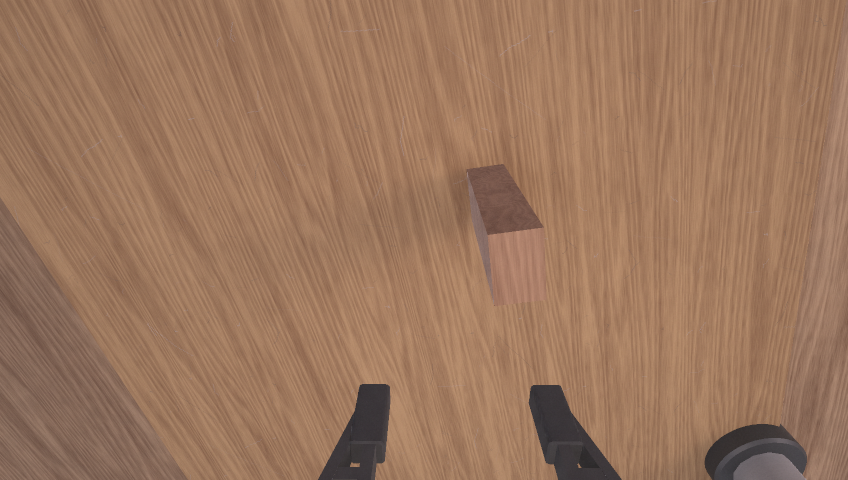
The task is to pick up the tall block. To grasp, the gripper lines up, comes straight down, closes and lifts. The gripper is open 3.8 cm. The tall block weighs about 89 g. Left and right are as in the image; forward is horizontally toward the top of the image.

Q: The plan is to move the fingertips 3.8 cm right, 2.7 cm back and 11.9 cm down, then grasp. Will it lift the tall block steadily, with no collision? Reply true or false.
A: true
